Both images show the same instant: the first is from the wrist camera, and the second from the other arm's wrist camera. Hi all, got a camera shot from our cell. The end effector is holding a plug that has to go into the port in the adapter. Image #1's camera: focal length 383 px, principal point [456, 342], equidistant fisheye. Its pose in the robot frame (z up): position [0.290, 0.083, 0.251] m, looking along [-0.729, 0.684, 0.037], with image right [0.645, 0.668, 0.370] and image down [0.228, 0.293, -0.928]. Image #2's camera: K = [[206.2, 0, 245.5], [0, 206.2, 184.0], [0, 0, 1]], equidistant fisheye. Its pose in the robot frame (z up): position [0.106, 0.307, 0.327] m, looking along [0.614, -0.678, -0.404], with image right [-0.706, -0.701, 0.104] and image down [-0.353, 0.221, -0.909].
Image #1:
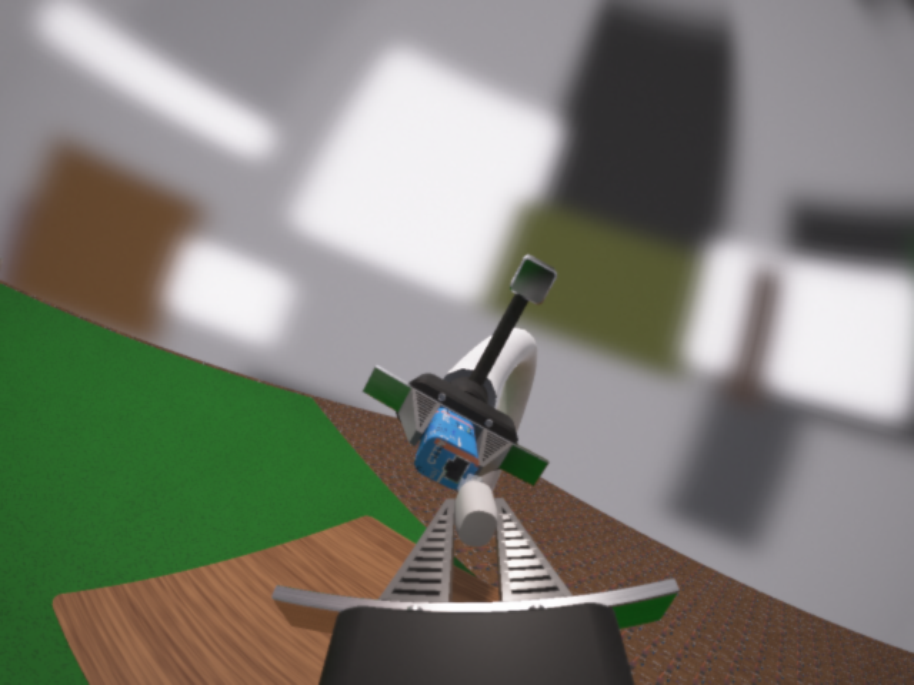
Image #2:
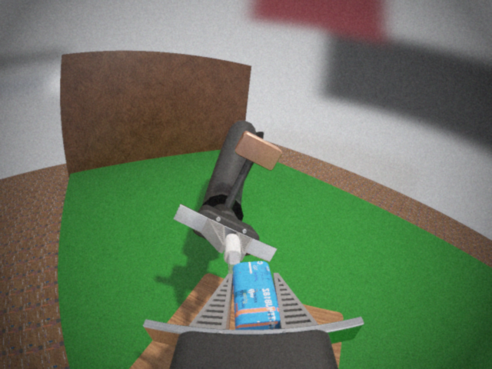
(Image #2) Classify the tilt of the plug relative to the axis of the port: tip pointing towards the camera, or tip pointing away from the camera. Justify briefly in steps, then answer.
Tip at [233, 269]
30 mm back along its center line: [232, 247]
If it were straight, that would be at [232, 248]
The difference has a component of 1.1 px towards the camera
At about 0.85 px/mm, that's 1.1 / 0.85 = 1.3 mm
Its rear end leans asin(1.3 / 30) = 2° that way, so its tip points away from the camera
So: away
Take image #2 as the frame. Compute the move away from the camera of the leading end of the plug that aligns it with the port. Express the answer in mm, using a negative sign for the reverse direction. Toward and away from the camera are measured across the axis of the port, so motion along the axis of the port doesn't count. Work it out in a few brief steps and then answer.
Image #2: tip at [233, 269], port at [243, 272]
Image #1: tip at [470, 485], port at [457, 469]
Let g be the gap along the axis, d the offset away from image #2's camera, and s the offset to the right in image #2
s ≈ -8.3 mm
In image #2 it looks 3.6 mm out along the axis: 0.68 g - 0.73 d - 0.03 s = 3.6
In image #1 it looks 7.9 mm out along the axis: 0.39 g + 0.8 d - 0.46 s = 7.9
Solving: g = 6.8 mm, d = 1.8 mm
So: -1.8
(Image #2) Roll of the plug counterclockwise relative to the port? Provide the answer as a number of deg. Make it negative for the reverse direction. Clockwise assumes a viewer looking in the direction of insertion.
9
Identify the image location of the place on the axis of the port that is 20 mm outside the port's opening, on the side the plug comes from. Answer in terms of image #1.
[457, 487]
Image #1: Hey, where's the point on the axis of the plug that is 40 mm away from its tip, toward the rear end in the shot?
[477, 528]
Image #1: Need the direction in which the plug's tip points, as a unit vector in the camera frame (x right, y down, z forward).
[-0.03, -0.04, 1.00]
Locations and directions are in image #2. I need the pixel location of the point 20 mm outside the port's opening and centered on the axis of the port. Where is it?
[242, 257]
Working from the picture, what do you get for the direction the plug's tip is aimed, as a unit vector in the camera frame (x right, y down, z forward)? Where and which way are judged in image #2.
[0.08, 0.36, -0.93]
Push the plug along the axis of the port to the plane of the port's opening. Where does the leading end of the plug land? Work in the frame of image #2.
[233, 274]
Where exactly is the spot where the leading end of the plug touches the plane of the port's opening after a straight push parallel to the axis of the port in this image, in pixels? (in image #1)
[470, 479]
